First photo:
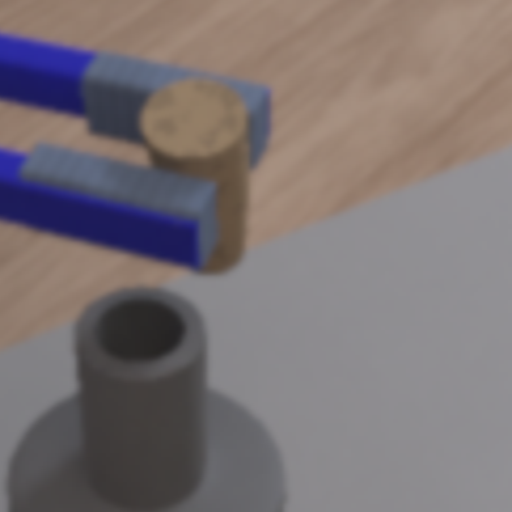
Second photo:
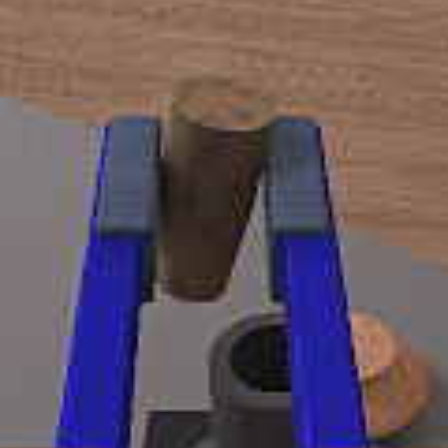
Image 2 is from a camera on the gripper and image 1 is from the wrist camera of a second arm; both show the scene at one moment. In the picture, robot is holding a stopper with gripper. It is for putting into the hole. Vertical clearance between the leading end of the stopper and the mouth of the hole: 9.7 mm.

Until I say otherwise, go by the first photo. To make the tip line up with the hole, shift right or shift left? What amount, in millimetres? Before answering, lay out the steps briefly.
Tip at (210, 247), hole at (139, 329)
Gap along the axis ≈ 9.7 mm
Pushed straight in, it lands at (210, 291)
Its miss has a component of 71.8 px right
Scale that way ≈ 6.05 px/mm
Offset = 71.8 / 6.05 = 11.9 mm
Answer: left, 11.9 mm
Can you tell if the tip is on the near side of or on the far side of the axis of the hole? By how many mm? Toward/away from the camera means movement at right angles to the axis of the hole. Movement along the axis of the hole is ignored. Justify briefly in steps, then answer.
The first photo: tip at (210, 247), hole at (139, 329)
The second photo: tip at (191, 279), hole at (277, 357)
Let g be the gap along the axis, d the offset away from the first photo's camera, and s the offset to the right in the first photo
s ≈ 11.9 mm
In the first photo it looks 13.0 mm out along the axis: 0.72 g + 0.7 d - 0.02 s = 13.0
In the second photo it looks 12.2 mm out along the axis: 0.75 g - 0.26 d + 0.61 s = 12.2
Solving: g = 9.7 mm, d = 8.9 mm
Answer: far side, 8.9 mm
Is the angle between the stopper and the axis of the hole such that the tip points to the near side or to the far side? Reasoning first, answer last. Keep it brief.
Tip at (210, 247)
30 mm back along its center line: (195, 128)
If it were straight, that would be at (210, 100)
The difference has a component of 23.7 px to the near side
At about 4.0 px/mm, that's 23.7 / 4.0 = 5.9 mm
Its top leans asin(5.9 / 30) = 11° that way, so its tip points to the far side
Answer: far side
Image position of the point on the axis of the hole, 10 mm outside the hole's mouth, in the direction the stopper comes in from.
(138, 285)
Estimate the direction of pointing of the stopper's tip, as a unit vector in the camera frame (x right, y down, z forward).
[0.10, 0.47, 0.88]
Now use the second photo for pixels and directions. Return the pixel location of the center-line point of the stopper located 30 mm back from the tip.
(221, 116)
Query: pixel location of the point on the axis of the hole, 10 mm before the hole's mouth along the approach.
(274, 305)
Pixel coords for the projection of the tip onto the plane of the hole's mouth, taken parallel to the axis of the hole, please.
(195, 328)
